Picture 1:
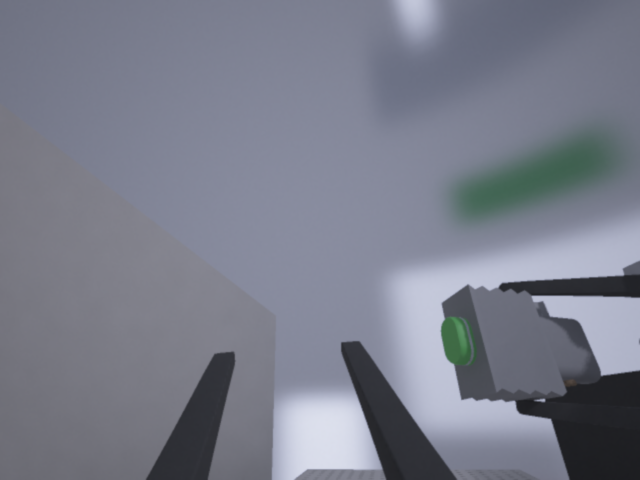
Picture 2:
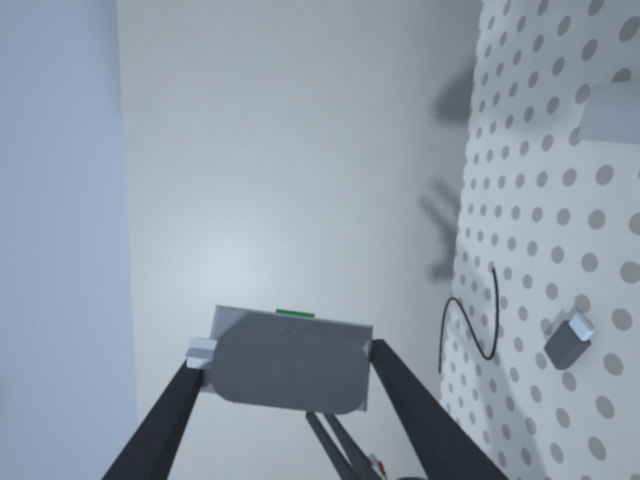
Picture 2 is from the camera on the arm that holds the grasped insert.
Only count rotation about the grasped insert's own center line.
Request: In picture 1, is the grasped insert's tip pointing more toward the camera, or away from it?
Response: toward
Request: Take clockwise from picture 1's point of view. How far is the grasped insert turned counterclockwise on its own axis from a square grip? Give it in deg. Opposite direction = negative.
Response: 12
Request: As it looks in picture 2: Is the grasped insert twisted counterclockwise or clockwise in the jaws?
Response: clockwise
